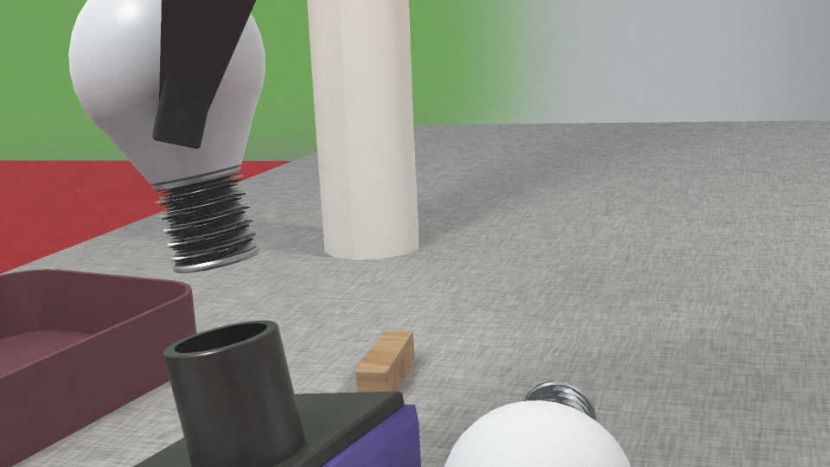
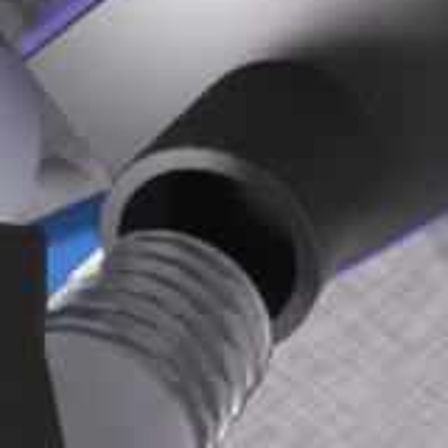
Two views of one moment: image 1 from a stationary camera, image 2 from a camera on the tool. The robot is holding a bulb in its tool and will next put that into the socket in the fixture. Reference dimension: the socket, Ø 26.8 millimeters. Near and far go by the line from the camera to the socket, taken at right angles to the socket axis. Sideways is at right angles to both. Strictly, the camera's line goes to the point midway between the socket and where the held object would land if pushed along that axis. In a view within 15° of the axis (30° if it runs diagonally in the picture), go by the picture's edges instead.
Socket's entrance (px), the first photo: [220, 337]
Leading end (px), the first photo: [217, 262]
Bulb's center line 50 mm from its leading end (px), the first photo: [175, 89]
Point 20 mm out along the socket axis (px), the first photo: [204, 269]
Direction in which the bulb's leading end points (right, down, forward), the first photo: [0.20, 0.97, 0.14]
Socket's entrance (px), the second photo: [205, 255]
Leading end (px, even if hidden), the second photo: [177, 318]
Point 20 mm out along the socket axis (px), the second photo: [147, 327]
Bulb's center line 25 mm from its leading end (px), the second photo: [87, 432]
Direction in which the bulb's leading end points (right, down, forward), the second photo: [0.36, -0.30, 0.88]
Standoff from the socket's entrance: 21 mm
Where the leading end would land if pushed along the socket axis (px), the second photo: [235, 242]
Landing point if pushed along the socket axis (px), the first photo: [234, 331]
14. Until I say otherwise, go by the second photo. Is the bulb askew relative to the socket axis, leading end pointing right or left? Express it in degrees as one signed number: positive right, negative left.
0.0
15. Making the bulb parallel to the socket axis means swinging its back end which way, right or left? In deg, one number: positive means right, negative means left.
0.0
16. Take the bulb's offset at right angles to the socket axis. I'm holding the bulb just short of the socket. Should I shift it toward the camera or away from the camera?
I should shift it away from the camera.
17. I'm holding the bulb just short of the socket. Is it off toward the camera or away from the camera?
It's off toward the camera.
